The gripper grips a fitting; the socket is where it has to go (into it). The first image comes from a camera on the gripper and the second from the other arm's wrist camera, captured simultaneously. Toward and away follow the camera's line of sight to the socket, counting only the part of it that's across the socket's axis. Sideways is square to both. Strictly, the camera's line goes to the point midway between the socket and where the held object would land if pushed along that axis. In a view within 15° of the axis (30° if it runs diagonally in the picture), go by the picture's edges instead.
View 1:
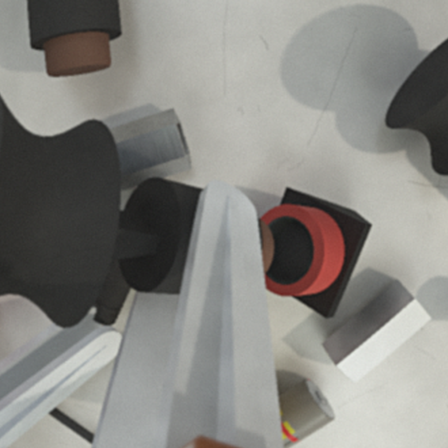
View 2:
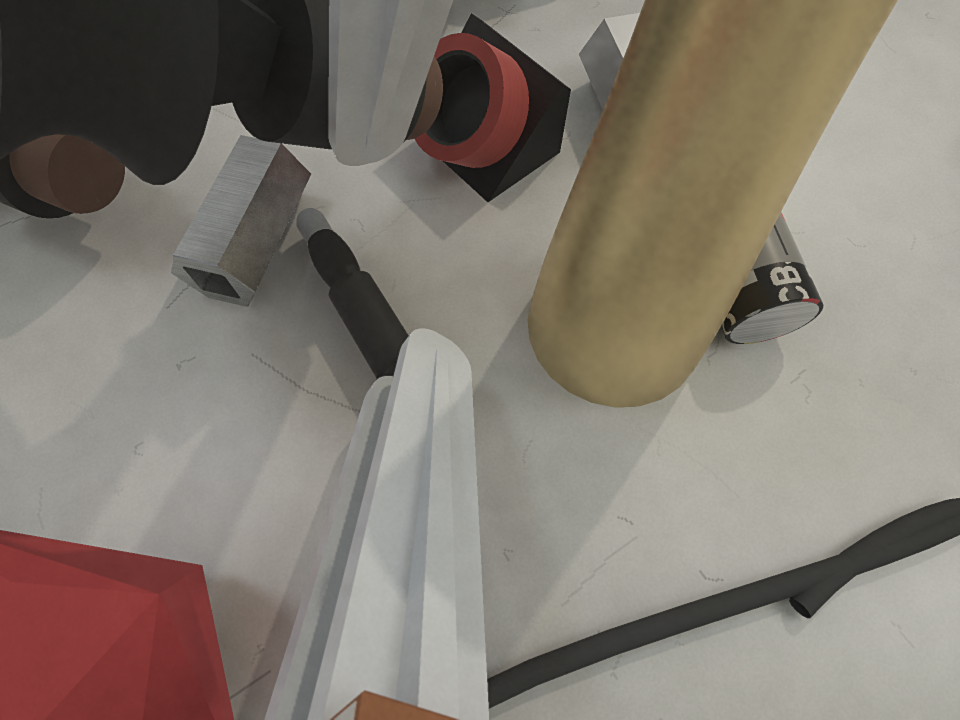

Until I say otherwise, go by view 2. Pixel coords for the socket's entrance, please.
[452, 98]

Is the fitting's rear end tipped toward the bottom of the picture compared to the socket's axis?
Yes

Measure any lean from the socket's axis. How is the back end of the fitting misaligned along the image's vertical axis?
Tilted down

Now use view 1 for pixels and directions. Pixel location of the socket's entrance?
[284, 250]

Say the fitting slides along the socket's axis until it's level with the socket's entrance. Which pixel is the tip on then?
[279, 250]

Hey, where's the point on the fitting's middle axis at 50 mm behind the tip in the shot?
[132, 232]

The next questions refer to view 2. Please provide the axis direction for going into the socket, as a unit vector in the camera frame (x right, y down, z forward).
[0.54, -0.15, 0.83]

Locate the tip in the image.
[411, 93]

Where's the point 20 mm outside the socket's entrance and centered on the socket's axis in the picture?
[410, 82]

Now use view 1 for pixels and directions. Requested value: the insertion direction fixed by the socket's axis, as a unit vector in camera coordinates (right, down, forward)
[0.65, 0.04, 0.76]

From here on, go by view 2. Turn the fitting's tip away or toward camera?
away

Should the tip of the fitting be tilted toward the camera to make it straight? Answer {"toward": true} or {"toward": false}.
{"toward": false}

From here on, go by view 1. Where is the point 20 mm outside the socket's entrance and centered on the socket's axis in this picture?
[252, 250]

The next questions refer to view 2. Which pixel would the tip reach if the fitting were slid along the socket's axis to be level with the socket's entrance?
[450, 107]

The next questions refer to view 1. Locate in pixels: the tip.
[249, 250]
